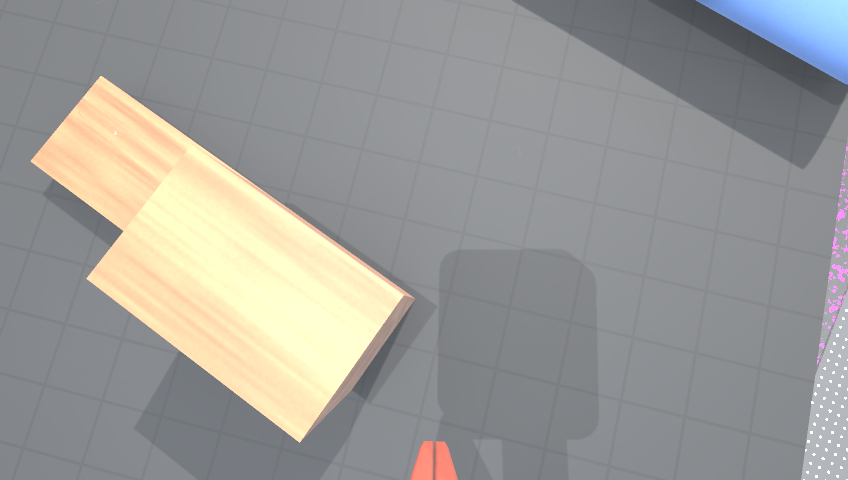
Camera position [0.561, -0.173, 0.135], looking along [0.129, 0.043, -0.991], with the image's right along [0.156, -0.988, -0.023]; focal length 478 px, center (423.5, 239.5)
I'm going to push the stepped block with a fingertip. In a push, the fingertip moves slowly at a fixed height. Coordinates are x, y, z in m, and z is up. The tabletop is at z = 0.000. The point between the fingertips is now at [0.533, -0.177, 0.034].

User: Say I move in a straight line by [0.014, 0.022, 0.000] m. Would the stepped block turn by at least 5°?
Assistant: No

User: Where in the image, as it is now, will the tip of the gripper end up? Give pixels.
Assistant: [341, 359]
